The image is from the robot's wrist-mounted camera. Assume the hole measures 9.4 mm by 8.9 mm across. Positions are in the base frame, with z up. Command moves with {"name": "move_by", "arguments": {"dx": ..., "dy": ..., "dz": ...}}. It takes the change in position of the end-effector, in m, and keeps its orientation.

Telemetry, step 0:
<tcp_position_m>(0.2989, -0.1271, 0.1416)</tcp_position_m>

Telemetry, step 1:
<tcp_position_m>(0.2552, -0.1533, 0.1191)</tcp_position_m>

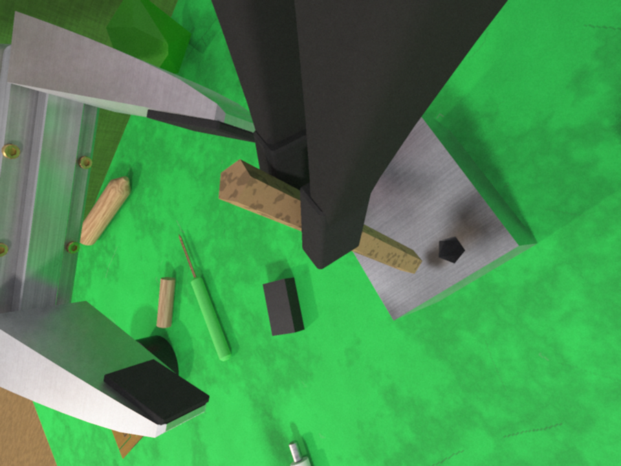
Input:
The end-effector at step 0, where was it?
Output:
(0.2989, -0.1271, 0.1416)
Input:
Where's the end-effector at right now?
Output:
(0.2552, -0.1533, 0.1191)
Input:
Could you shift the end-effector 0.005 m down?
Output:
{"name": "move_by", "arguments": {"dx": 0.0000, "dy": 0.0000, "dz": -0.0050}}
